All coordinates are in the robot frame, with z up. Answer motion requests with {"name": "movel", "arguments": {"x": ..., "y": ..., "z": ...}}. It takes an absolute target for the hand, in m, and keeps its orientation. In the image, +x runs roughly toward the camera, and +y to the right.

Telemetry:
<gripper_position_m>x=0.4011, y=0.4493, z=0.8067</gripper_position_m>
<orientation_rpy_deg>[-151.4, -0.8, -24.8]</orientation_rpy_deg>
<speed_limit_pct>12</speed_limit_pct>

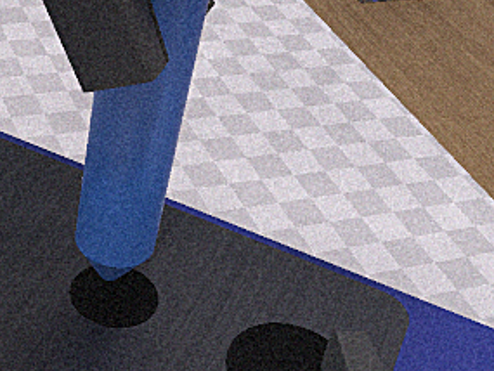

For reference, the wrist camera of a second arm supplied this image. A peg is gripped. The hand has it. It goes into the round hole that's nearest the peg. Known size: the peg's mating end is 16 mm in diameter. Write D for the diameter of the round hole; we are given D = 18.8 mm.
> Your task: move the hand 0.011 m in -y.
{"name": "movel", "arguments": {"x": 0.4011, "y": 0.4383, "z": 0.8067}}

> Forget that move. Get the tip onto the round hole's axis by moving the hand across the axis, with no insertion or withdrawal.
{"name": "movel", "arguments": {"x": 0.4031, "y": 0.4508, "z": 0.8067}}
